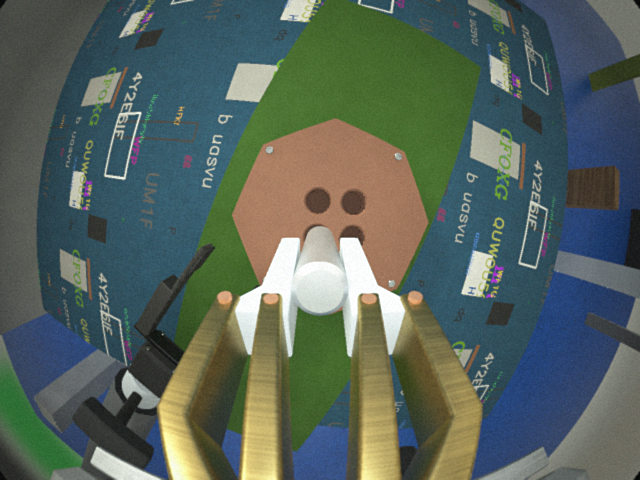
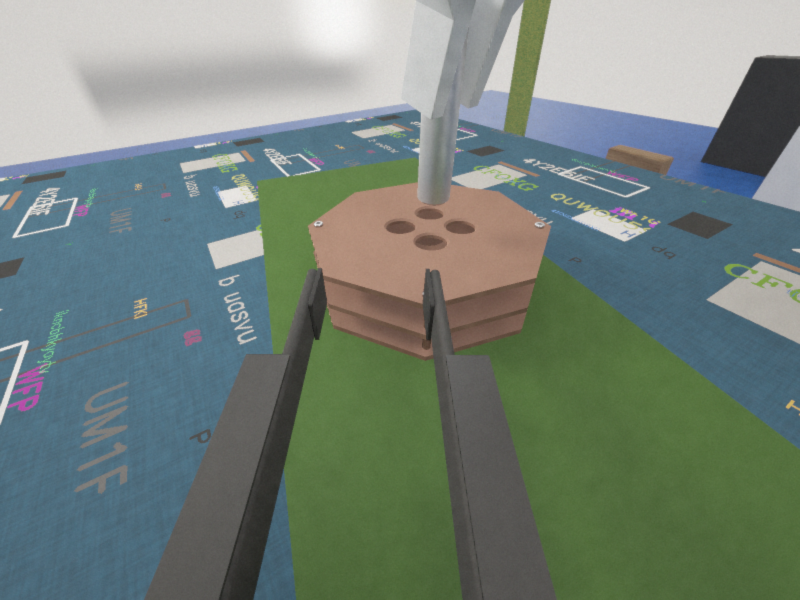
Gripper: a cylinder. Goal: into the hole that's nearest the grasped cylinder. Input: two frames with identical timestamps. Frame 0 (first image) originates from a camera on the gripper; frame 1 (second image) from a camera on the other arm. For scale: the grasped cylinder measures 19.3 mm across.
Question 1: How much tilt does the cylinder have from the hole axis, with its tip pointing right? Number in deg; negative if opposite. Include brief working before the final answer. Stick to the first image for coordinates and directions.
Tip at [319, 239]
50 mm back along its center line: [319, 257]
If it were straight, that would be at [321, 251]
The difference has a component of 1.5 px left
At about 2.0 px/mm, that's 1.5 / 2.0 = 0.8 mm
Its rear end leans asin(0.8 / 50) = 1° that way, so its tip points right
So: 1

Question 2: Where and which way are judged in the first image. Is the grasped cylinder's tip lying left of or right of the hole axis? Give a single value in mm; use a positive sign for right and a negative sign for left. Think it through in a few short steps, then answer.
Tip at [319, 239], hole at [316, 237]
Gap along the axis ≈ 26.9 mm
Pushed straight in, it lands at [319, 235]
Its miss has a component of 2.7 px right
Scale that way ≈ 1.23 px/mm
Offset = 2.7 / 1.23 = 2.2 mm
So: 2.2

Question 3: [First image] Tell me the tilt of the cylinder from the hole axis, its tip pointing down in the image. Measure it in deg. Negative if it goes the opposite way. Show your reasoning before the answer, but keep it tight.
Tip at [319, 239]
50 mm back along its center line: [319, 257]
If it were straight, that would be at [321, 251]
The difference has a component of 5.7 px down in the image
At about 1.96 px/mm, that's 5.7 / 1.96 = 2.9 mm
Its rear end leans asin(2.9 / 50) = 3° that way, so its tip points up in the image
So: -3

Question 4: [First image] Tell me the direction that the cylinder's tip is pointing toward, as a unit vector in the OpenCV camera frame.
[0.00, -0.18, 0.98]

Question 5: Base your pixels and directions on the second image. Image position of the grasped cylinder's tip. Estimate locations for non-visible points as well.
[433, 199]

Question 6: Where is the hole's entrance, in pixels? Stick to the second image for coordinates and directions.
[431, 241]

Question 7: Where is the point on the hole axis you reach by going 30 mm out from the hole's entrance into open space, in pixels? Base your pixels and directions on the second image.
[433, 196]

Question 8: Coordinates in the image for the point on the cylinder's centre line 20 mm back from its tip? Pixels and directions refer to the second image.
[435, 166]

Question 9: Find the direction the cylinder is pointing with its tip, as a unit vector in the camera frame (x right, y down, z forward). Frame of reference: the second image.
[0.00, 0.74, 0.67]

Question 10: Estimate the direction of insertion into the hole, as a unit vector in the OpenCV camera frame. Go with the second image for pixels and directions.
[0.03, 0.78, 0.63]

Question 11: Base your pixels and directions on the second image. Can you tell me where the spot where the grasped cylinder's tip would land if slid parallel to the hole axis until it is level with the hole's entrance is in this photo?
[431, 238]
